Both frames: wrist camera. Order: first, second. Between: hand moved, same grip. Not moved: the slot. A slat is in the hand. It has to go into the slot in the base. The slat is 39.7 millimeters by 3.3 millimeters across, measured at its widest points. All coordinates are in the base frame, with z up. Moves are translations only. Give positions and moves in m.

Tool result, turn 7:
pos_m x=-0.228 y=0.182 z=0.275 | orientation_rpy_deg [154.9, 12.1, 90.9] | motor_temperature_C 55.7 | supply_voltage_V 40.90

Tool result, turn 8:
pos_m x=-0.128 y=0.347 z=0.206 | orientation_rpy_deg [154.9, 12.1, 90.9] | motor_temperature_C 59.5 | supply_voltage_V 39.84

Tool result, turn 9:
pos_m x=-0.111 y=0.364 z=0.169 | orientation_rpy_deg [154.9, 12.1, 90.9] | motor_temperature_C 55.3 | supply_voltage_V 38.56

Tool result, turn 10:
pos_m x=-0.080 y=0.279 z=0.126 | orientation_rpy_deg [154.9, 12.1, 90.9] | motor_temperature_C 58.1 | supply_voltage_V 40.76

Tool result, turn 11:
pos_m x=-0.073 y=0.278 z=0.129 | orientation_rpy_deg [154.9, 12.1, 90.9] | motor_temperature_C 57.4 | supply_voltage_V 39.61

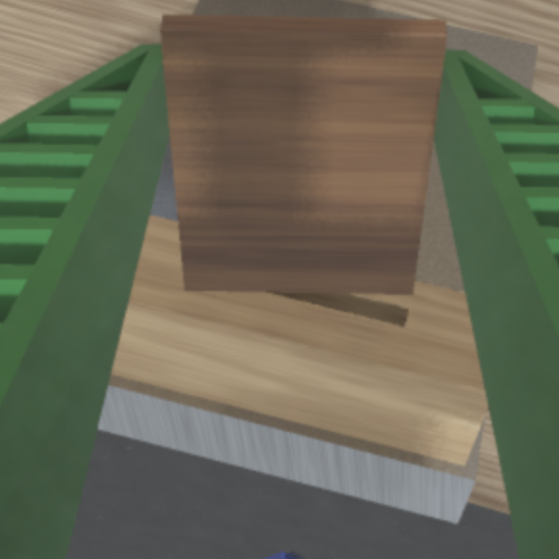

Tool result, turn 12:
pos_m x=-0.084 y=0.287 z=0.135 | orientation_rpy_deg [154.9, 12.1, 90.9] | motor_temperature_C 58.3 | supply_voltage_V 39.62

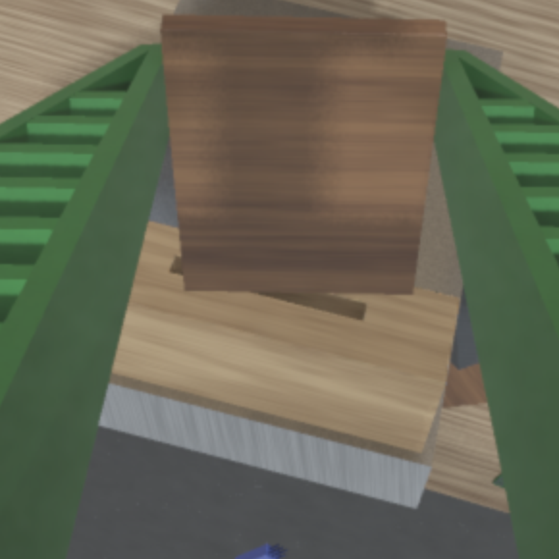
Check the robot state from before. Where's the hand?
x=-0.084 y=0.287 z=0.135
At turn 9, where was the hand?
x=-0.111 y=0.364 z=0.169
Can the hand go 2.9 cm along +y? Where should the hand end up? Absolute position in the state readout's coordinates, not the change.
x=-0.084 y=0.316 z=0.135
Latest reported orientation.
[154.9, 12.1, 90.9]
